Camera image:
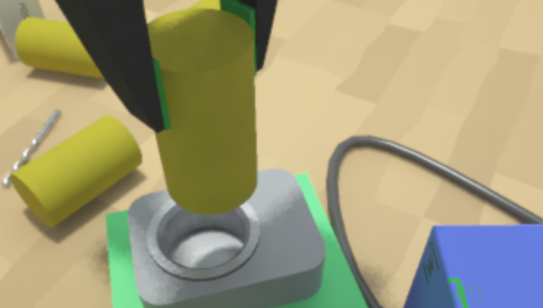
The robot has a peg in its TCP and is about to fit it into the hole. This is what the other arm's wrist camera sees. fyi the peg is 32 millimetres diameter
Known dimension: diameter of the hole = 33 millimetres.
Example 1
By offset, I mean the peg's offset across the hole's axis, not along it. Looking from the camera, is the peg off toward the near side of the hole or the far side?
Near side

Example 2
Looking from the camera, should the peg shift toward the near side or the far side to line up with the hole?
Far side
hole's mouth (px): [203, 230]
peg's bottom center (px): [212, 179]
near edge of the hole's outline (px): [208, 264]
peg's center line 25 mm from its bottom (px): [205, 125]
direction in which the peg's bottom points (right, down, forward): [0.01, 0.67, 0.74]
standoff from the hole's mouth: 30 mm
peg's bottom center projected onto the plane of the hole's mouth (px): [219, 231]
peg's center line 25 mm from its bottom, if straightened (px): [205, 125]
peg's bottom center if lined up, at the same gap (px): [195, 179]
